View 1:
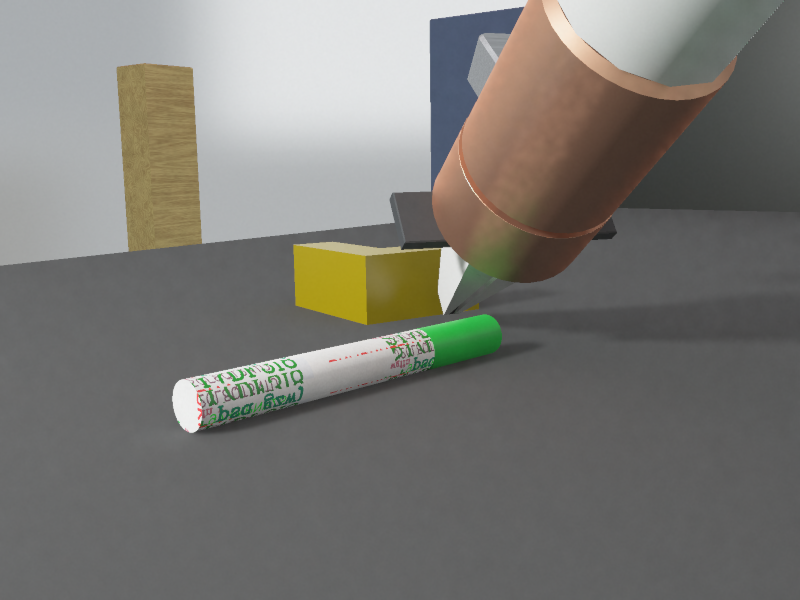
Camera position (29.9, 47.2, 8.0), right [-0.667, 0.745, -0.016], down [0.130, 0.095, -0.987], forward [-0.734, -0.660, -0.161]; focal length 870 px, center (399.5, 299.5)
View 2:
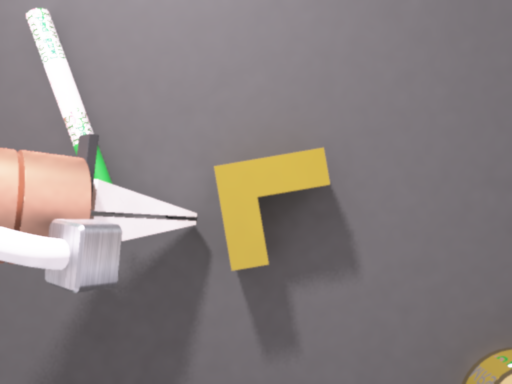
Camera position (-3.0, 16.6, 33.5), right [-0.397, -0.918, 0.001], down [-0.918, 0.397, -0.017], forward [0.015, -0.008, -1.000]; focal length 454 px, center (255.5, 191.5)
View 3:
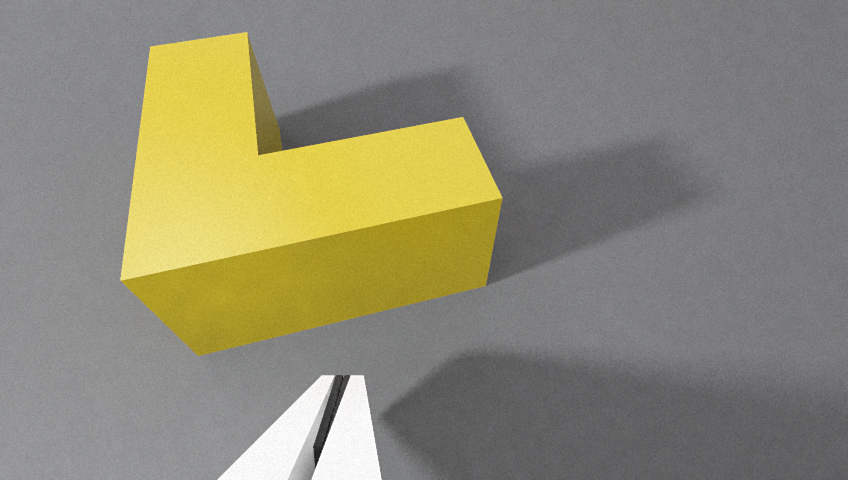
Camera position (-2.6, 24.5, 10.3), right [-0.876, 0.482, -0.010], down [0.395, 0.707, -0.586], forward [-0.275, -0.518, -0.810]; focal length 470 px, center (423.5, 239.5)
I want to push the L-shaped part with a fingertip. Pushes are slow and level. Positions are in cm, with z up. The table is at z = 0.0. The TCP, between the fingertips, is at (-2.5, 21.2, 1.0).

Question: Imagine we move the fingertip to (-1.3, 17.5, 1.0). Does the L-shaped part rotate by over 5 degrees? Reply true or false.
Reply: true

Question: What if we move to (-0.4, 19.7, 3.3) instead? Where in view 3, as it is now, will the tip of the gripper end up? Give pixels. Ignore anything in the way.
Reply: (166, 342)

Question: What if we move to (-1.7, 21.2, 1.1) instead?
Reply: (305, 419)
